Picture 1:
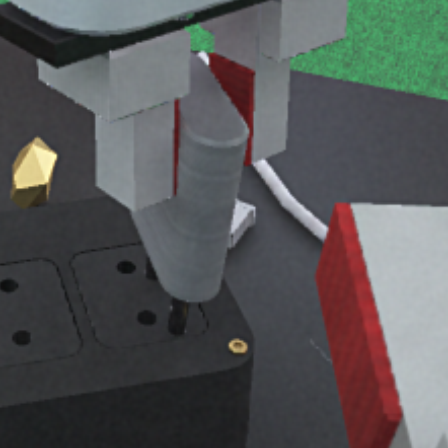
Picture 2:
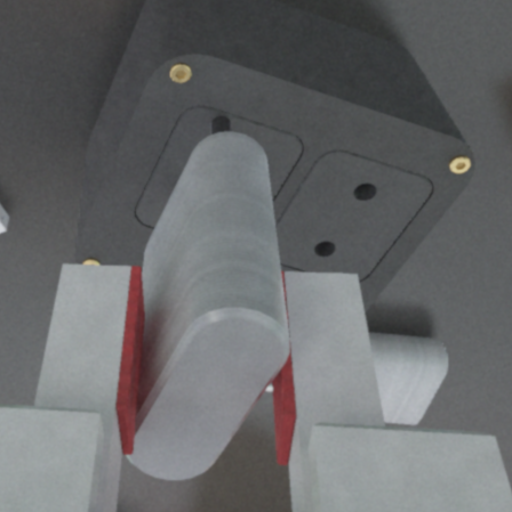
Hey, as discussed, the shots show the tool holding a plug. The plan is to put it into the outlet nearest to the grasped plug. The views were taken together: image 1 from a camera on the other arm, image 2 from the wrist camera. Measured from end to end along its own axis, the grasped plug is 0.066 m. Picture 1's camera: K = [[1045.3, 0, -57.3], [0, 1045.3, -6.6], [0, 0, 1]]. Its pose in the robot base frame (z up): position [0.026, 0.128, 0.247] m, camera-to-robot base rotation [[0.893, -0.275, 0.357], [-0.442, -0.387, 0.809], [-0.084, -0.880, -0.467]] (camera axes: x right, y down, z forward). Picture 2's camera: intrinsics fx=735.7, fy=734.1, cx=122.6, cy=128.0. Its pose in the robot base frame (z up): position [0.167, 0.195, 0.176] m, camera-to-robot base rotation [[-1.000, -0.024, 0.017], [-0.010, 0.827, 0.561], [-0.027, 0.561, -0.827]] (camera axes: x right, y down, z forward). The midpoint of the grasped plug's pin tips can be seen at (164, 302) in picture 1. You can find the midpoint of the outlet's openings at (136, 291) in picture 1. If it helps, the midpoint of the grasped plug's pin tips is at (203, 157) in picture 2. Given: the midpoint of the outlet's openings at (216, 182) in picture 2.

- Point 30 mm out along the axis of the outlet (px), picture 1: (136, 203)
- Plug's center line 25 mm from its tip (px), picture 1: (175, 229)
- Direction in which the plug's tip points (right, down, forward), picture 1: [-0.01, 0.87, 0.49]
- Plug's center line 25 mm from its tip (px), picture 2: (203, 227)
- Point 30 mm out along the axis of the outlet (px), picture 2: (228, 278)
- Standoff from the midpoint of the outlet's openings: 0.7 mm
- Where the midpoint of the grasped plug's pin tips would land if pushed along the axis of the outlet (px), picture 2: (203, 155)
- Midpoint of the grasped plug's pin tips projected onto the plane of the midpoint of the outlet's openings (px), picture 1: (164, 304)
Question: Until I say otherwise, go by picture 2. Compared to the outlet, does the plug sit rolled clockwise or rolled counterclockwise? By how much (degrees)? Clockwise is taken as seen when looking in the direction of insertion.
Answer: 0 degrees
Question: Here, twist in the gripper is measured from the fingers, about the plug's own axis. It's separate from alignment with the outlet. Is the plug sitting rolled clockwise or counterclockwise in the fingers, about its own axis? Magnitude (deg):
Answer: 22 degrees clockwise
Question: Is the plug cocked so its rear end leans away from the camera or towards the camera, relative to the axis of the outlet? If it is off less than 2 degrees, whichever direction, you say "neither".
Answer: Towards
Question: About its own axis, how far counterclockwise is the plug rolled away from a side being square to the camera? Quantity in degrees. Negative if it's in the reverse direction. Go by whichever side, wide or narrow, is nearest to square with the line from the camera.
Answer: -22
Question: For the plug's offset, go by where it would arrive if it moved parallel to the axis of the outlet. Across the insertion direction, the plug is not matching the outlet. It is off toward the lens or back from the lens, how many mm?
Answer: Toward the lens, 8.0 mm.
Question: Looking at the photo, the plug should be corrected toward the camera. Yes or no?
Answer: No
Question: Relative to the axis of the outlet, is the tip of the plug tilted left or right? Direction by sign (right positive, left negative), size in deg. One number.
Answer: 4
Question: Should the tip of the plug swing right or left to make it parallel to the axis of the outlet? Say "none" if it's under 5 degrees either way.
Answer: none
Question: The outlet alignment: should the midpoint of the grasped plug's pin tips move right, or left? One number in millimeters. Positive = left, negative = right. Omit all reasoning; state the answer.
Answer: -2.1
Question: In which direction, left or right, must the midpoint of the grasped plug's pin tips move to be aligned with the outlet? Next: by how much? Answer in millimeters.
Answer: 2.1 mm right
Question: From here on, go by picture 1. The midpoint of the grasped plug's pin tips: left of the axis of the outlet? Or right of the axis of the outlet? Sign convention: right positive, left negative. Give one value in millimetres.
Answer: 7.2
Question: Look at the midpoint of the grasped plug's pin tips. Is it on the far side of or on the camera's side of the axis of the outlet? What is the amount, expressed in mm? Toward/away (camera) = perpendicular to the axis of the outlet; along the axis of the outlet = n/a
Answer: 4.0 mm to the camera's side
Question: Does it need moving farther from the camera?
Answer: Yes.
